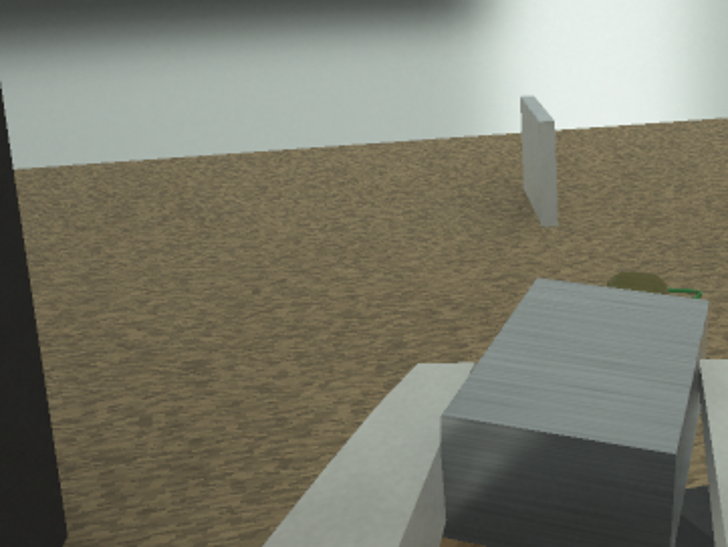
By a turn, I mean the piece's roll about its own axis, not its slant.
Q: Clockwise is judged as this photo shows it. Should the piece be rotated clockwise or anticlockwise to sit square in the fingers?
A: Anticlockwise
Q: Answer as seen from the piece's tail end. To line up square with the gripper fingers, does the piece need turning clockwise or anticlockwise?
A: Anticlockwise
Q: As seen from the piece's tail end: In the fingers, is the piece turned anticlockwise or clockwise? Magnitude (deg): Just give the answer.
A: 4° clockwise
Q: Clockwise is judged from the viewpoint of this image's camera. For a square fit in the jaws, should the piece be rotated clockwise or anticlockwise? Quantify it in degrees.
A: 4° anticlockwise
